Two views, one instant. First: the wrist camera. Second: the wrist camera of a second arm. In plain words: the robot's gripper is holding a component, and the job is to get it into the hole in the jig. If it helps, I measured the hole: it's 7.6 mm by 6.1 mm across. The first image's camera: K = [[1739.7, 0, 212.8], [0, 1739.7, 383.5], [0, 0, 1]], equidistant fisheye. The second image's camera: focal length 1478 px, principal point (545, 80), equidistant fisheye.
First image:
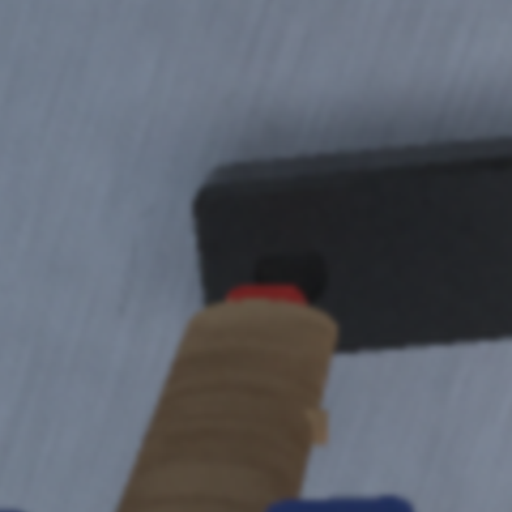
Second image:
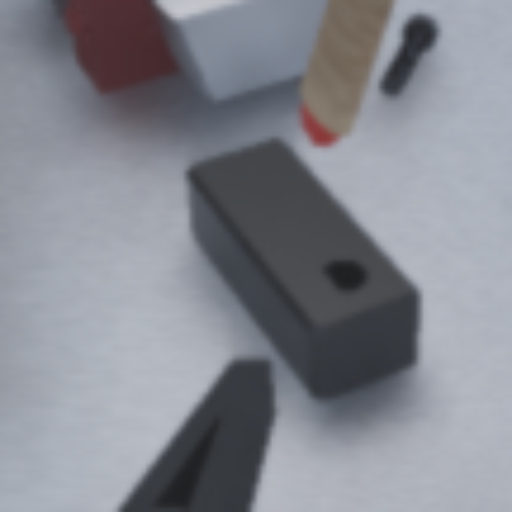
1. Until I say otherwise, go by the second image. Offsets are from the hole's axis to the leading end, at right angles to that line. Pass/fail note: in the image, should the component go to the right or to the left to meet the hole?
To the right
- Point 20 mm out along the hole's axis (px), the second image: (341, 171)
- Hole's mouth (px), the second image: (343, 275)
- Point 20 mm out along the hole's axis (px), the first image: (281, 322)
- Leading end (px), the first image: (270, 301)

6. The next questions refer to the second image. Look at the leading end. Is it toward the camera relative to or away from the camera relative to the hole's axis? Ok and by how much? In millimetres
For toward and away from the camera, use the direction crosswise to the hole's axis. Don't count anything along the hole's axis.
Toward, 2 mm

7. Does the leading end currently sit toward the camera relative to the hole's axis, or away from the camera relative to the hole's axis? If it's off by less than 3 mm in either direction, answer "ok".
ok

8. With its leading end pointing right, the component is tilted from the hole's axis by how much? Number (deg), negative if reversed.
-16

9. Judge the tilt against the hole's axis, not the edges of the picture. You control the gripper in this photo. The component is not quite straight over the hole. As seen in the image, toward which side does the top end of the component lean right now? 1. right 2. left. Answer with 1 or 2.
1
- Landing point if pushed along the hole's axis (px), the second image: (321, 284)
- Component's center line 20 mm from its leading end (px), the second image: (355, 18)
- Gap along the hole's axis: 28 mm
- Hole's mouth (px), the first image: (291, 275)
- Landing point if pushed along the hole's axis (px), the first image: (285, 239)
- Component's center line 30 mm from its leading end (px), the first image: (211, 493)
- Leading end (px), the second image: (317, 136)

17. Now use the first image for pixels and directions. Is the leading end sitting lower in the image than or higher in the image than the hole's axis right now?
Higher

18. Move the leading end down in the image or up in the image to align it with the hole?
Down
